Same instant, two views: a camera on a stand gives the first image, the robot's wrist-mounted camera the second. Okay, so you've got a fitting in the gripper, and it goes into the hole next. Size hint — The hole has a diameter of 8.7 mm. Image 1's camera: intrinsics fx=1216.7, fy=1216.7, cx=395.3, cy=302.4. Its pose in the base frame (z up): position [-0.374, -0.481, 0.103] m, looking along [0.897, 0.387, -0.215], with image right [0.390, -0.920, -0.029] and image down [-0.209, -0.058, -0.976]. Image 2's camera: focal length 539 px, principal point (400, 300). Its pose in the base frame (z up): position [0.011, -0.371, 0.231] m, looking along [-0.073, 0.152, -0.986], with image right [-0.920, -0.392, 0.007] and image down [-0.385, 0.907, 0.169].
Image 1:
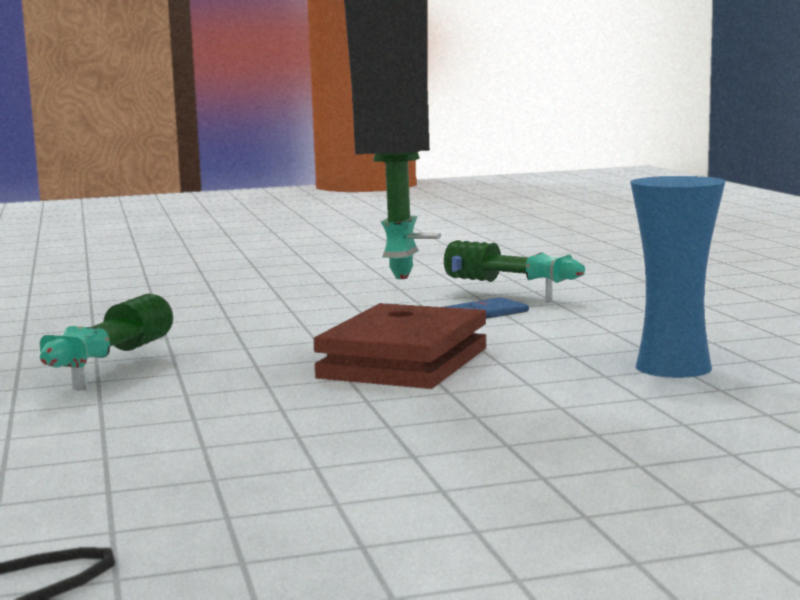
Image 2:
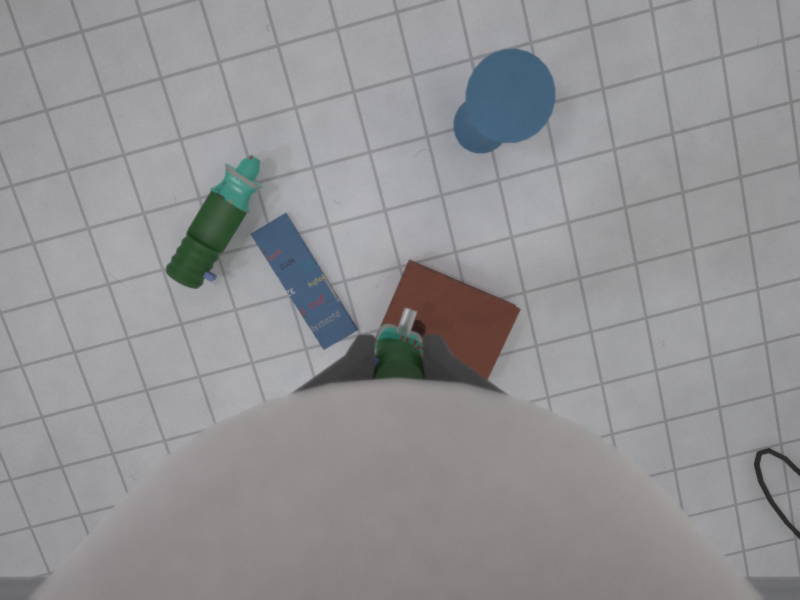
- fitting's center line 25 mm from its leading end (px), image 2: (399, 351)
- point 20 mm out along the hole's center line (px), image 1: (399, 253)
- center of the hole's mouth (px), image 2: (415, 330)
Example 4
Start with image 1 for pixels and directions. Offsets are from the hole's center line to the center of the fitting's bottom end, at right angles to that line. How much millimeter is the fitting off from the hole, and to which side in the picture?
0.7 mm to the right
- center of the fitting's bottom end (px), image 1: (401, 278)
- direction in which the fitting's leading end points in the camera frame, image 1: [0.04, 0.98, 0.21]
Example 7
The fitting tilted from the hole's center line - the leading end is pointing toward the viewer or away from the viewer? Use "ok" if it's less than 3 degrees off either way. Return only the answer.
ok
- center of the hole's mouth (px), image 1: (400, 313)
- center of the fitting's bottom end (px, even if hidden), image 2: (399, 334)
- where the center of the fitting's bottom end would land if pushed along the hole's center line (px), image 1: (402, 309)
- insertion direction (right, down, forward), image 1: [0.03, 0.98, 0.22]
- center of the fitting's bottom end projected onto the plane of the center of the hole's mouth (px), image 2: (399, 328)
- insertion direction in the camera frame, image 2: [-0.01, -0.17, 0.99]
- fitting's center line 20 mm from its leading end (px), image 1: (399, 218)
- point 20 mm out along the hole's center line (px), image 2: (417, 341)
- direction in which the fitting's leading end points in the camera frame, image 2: [0.00, -0.18, 0.98]
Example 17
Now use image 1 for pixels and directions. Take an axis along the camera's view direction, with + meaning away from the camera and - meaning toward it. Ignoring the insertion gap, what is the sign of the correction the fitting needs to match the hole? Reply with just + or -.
-
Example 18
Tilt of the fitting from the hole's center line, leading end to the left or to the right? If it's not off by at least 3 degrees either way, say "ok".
ok
